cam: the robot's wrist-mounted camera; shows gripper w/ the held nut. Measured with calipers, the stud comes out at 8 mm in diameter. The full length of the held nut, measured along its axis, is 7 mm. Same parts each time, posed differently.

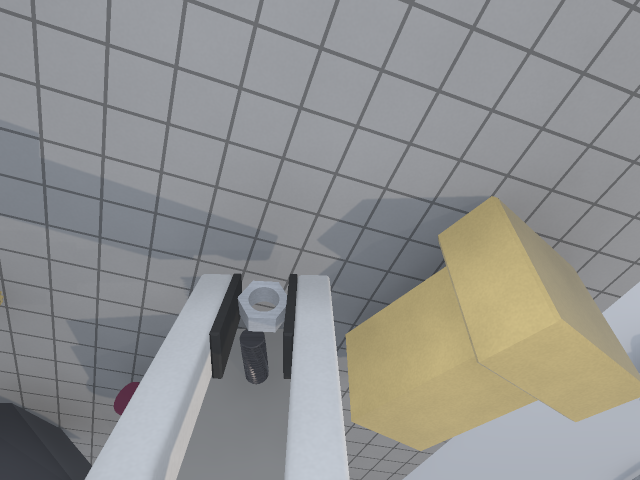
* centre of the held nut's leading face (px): (263, 313)
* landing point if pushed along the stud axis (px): (266, 337)

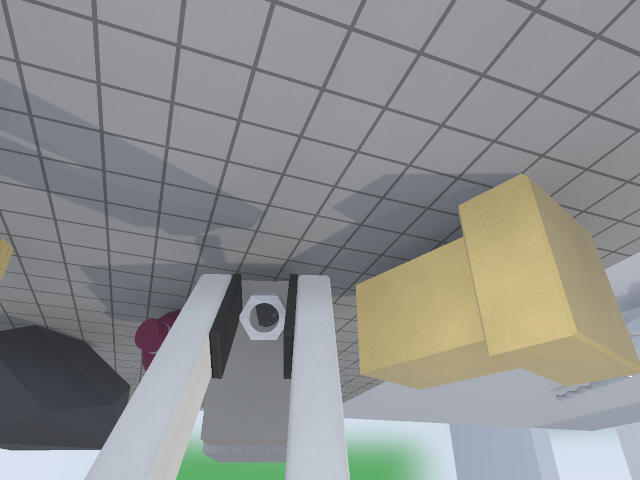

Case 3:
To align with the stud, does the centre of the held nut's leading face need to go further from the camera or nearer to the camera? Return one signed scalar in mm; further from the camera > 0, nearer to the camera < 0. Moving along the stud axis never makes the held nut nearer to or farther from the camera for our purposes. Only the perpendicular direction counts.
3.7
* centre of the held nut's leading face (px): (266, 312)
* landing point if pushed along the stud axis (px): (266, 317)

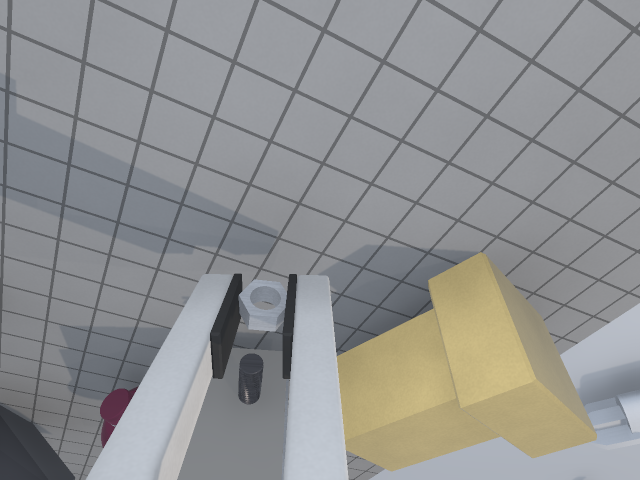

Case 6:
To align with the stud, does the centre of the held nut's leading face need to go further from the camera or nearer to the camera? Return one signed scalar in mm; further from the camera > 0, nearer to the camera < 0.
-0.4
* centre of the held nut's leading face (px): (263, 312)
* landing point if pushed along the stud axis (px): (258, 362)

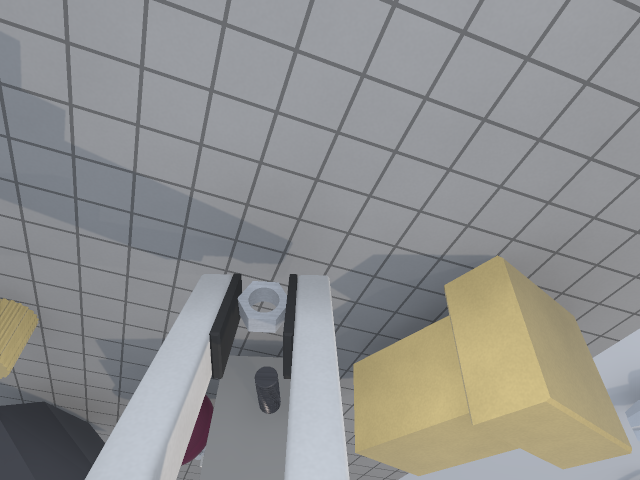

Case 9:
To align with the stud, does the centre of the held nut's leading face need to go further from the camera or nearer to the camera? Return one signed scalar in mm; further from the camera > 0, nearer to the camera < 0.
-3.7
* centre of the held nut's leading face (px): (263, 313)
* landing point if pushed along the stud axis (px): (270, 365)

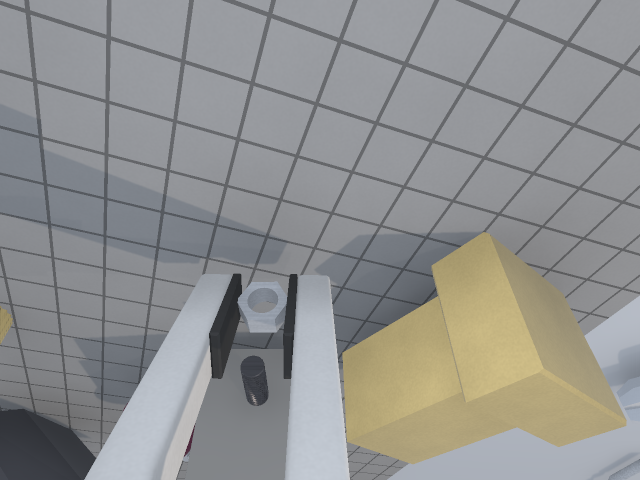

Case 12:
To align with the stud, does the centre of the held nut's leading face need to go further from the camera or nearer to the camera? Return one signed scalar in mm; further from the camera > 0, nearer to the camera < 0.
-2.3
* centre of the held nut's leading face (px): (265, 313)
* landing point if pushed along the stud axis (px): (270, 355)

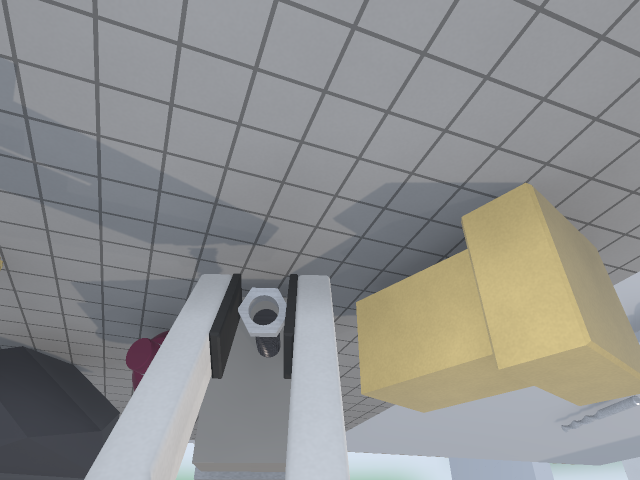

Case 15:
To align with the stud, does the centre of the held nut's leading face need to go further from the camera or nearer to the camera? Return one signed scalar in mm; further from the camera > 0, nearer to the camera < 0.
-0.1
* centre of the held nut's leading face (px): (265, 315)
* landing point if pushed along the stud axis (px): (265, 319)

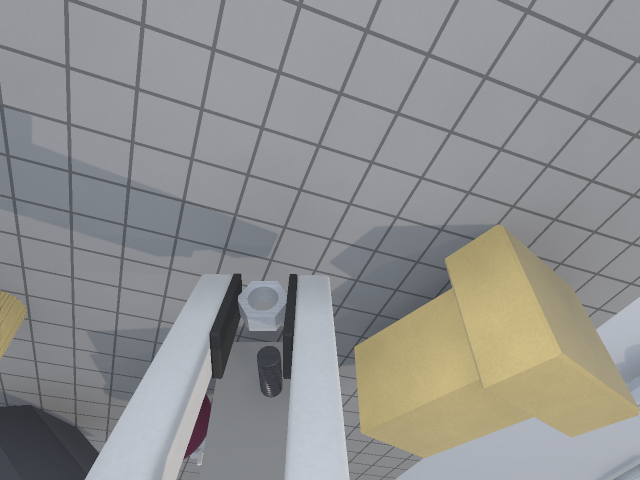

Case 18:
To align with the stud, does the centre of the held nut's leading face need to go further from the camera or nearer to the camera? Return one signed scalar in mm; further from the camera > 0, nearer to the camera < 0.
0.0
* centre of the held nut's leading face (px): (264, 313)
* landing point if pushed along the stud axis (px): (268, 355)

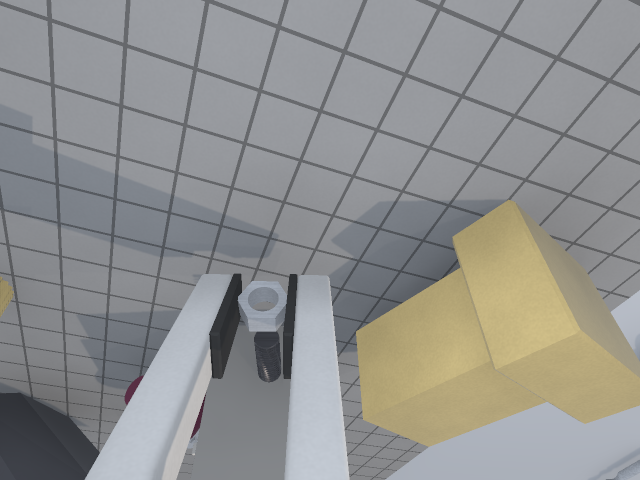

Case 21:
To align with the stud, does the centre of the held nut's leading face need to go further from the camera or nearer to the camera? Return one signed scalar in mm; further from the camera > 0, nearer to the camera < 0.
-0.3
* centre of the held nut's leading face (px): (264, 313)
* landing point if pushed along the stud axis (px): (266, 336)
